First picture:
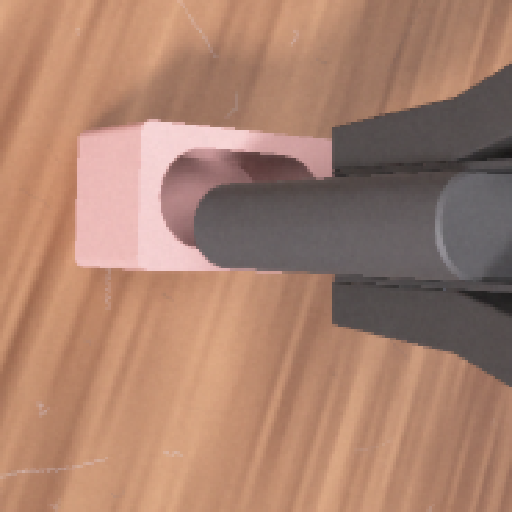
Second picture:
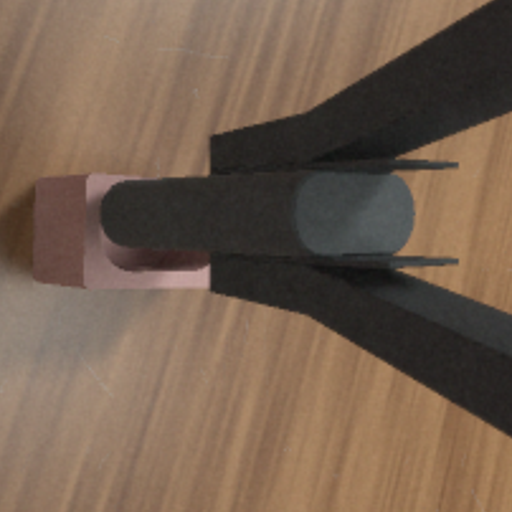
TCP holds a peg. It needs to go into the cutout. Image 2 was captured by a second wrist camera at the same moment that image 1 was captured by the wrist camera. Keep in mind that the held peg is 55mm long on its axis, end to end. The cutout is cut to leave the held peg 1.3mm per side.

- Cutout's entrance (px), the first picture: (244, 201)
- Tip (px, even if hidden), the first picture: (267, 226)
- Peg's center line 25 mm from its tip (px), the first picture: (365, 225)
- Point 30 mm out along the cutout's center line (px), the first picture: (361, 197)
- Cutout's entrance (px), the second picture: (164, 233)
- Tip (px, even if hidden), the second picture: (158, 213)
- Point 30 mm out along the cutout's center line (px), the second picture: (258, 235)
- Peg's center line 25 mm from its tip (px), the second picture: (236, 213)
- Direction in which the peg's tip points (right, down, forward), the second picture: [-0.63, 0.00, 0.78]
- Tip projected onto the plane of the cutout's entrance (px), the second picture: (152, 213)
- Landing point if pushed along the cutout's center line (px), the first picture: (260, 226)

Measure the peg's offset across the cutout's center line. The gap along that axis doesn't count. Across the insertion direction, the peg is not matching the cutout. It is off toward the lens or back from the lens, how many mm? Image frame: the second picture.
Toward the lens, 3.2 mm.

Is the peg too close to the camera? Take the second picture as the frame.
Yes.

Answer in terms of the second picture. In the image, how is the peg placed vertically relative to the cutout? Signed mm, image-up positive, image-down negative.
+4.1 mm

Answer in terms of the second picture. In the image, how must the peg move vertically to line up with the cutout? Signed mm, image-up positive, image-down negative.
-4.1 mm
